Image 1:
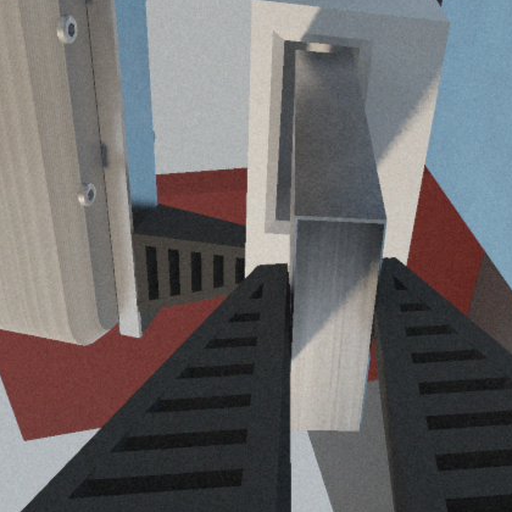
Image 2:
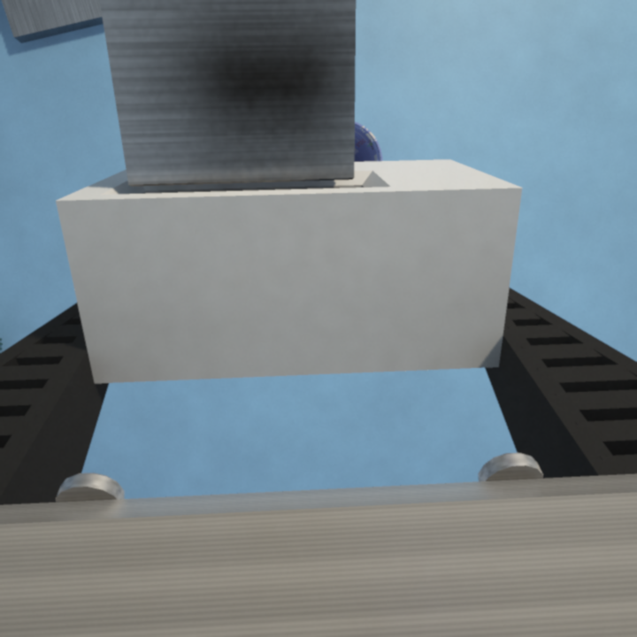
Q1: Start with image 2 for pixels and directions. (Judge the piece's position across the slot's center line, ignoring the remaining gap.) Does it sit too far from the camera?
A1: Yes.
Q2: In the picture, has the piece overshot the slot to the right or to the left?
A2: It has overshot to the left.
